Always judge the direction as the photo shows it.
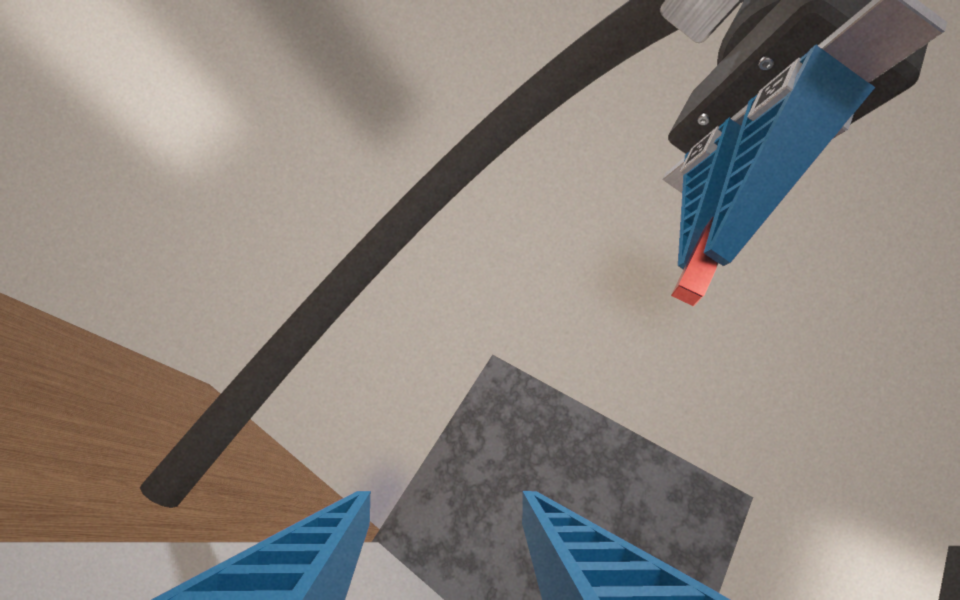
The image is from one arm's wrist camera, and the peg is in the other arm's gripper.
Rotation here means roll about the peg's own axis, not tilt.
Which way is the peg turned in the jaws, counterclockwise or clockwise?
counterclockwise

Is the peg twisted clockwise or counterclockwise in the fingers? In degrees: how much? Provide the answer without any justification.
19 degrees counterclockwise
